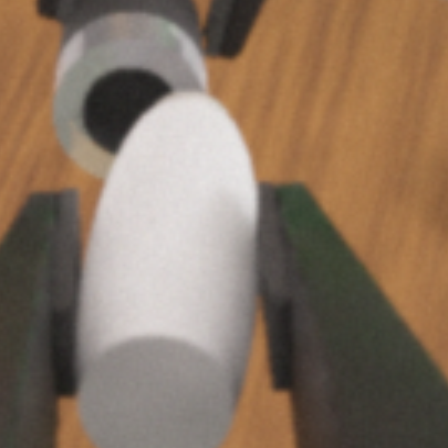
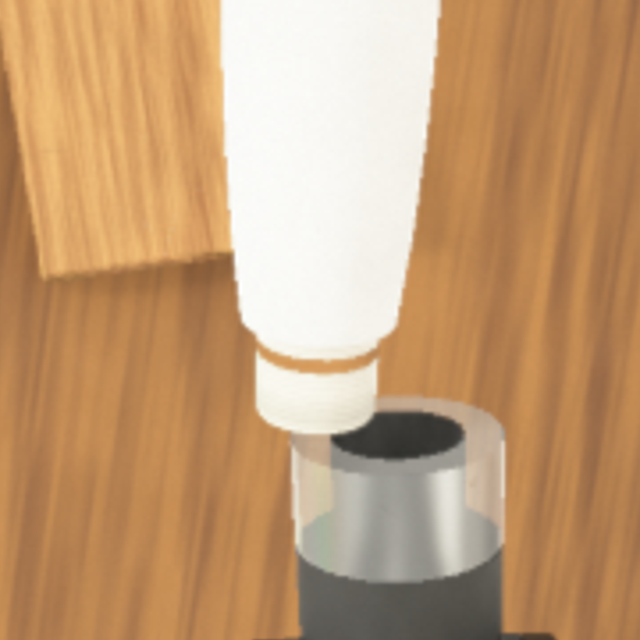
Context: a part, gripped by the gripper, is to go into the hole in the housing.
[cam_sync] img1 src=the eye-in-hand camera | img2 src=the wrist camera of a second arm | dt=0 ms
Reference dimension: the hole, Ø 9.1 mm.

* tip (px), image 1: x=188, y=132
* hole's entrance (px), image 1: x=130, y=113
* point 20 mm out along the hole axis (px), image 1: x=129, y=200
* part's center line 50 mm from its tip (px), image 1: x=162, y=354
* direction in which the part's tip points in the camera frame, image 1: [0.06, -0.40, 0.91]
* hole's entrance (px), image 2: x=397, y=434
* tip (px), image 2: x=315, y=409
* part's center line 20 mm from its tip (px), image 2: x=326, y=108
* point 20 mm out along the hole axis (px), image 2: x=391, y=131
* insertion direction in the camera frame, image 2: [0.02, 0.86, 0.51]
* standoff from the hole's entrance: 1.9 mm
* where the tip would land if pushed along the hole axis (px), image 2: x=316, y=436
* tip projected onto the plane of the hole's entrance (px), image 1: x=188, y=124

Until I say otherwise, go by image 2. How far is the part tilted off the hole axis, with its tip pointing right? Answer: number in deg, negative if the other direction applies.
-4

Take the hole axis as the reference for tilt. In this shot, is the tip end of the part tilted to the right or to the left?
It's tilted to the left.

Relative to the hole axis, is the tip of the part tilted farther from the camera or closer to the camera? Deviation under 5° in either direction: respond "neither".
neither

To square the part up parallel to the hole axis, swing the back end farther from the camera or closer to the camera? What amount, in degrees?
farther, 4°
